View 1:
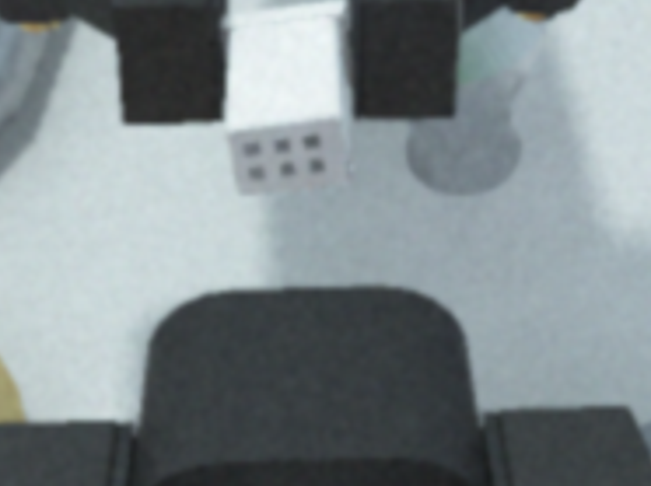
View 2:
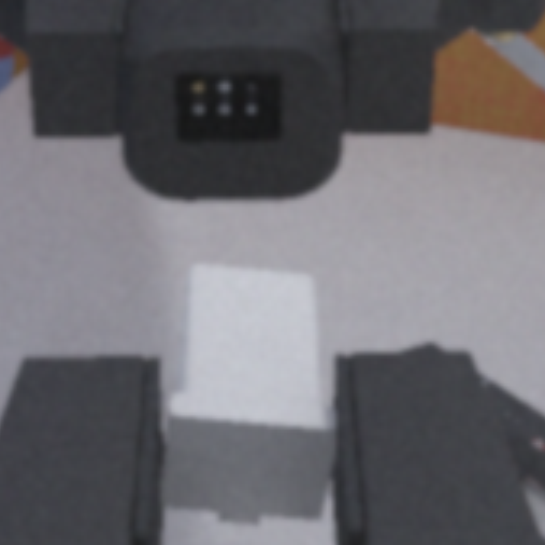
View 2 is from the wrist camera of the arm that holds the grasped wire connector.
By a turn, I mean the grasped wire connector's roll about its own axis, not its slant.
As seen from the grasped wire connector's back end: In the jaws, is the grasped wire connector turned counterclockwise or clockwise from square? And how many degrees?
clockwise, 8°

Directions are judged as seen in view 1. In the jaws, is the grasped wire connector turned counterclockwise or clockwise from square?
counterclockwise

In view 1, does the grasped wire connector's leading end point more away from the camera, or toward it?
toward
